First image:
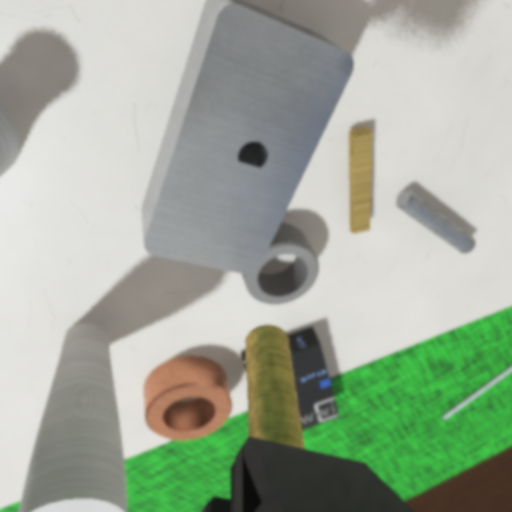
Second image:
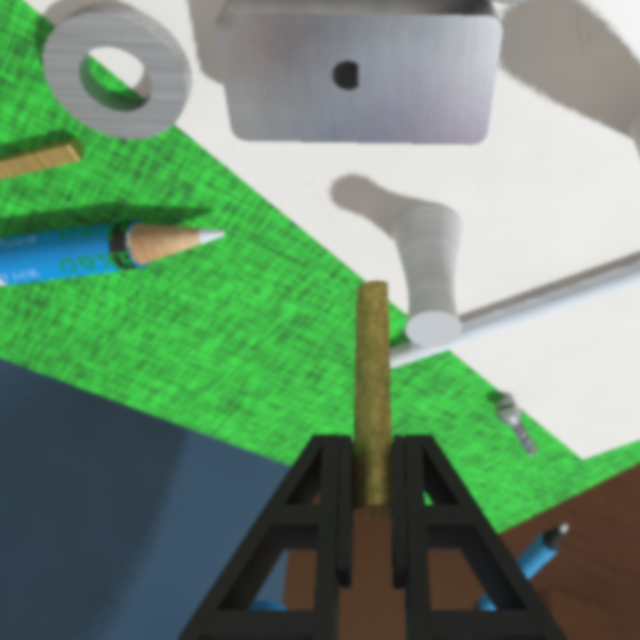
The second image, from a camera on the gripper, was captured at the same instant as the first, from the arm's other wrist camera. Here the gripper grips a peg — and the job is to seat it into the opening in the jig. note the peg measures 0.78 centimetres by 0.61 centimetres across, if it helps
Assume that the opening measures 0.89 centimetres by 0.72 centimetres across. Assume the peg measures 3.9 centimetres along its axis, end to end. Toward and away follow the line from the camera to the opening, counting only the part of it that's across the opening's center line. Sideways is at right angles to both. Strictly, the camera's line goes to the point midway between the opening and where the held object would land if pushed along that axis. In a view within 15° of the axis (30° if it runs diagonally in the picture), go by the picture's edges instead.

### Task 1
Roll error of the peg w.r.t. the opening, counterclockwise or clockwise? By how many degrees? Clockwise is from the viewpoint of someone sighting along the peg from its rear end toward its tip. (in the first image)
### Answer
0 deg
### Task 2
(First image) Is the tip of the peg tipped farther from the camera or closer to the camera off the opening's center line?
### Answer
Farther
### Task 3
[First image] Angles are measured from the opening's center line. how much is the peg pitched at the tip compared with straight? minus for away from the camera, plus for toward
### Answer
-6°
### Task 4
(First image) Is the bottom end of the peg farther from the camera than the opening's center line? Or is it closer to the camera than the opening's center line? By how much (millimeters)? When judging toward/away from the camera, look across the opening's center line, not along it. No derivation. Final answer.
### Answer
Farther, 0.1 mm
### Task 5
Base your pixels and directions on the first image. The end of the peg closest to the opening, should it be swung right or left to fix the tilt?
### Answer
It should be swung left.
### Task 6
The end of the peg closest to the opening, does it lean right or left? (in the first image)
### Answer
It leans right.
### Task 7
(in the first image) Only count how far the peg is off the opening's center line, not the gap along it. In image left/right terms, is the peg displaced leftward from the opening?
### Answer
Yes
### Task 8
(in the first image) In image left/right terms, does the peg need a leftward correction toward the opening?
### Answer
No
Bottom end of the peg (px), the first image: [266, 340]
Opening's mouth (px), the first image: [252, 156]
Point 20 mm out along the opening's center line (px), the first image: [269, 187]
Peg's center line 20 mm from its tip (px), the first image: [275, 433]
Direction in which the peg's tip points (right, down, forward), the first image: [-0.04, -0.56, 0.83]
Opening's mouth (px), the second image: [348, 75]
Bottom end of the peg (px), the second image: [376, 290]
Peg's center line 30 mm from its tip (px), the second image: [377, 450]
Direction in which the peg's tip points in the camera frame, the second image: [0.00, -0.75, 0.66]
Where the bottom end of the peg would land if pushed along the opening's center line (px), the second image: [381, 107]
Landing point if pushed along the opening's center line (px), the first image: [210, 175]
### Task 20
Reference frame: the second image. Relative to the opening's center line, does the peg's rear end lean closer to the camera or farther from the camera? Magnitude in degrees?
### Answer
Farther, 10 deg
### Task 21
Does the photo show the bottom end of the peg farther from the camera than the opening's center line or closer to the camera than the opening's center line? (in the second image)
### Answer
Farther
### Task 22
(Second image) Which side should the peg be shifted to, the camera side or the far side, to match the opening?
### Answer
The camera side, 9.1 mm.
